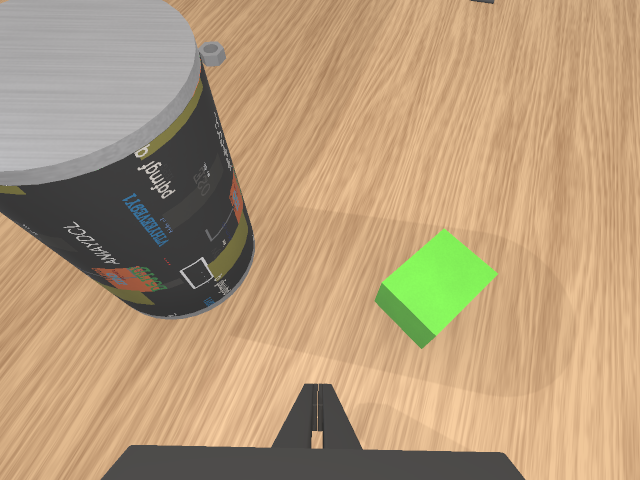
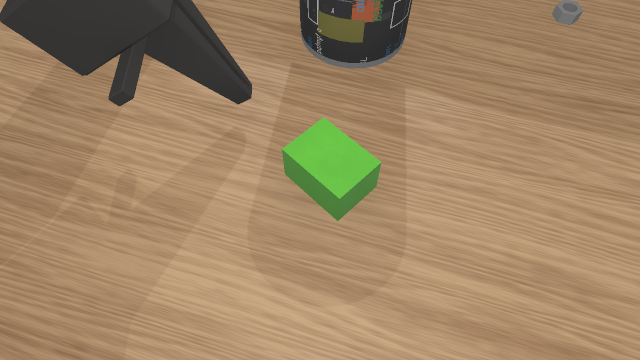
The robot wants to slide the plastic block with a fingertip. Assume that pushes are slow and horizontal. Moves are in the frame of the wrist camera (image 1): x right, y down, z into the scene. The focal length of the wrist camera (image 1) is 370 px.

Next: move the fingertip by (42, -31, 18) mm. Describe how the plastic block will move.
It slides along with almost no turn.

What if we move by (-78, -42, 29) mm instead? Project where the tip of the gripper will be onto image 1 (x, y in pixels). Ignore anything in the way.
(155, 282)

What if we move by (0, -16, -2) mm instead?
(317, 356)

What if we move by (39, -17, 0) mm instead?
(415, 352)

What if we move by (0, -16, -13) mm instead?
(317, 365)
